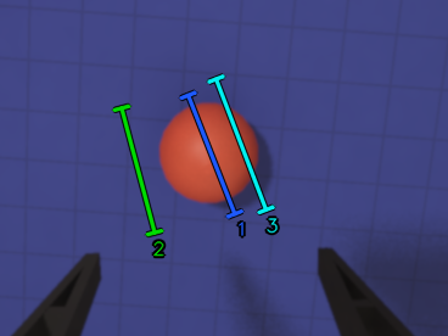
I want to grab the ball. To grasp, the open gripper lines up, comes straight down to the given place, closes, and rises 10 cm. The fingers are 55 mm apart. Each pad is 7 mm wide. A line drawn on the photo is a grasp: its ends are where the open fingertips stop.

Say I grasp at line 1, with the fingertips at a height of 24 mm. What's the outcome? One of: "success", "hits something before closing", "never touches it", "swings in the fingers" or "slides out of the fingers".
success
